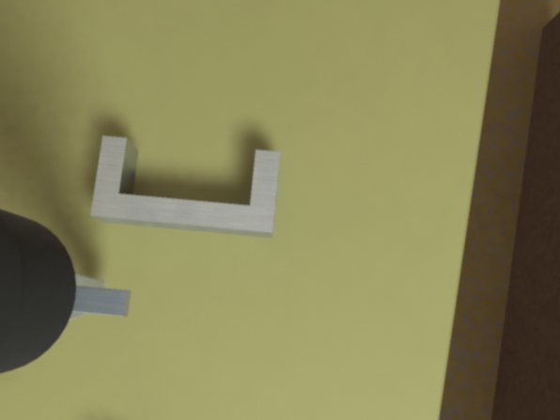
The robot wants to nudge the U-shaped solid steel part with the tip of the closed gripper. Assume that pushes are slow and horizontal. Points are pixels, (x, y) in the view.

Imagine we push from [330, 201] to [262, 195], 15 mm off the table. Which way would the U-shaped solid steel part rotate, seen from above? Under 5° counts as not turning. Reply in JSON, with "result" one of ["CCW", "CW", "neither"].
{"result": "neither"}
